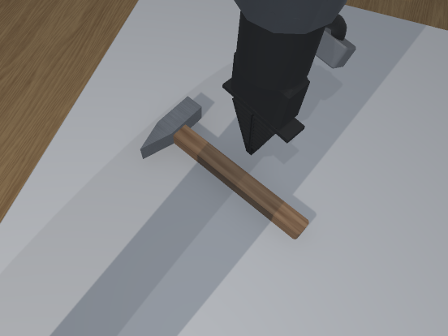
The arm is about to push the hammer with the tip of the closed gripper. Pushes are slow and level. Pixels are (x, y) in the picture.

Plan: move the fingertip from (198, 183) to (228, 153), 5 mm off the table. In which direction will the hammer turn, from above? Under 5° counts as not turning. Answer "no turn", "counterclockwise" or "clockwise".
counterclockwise
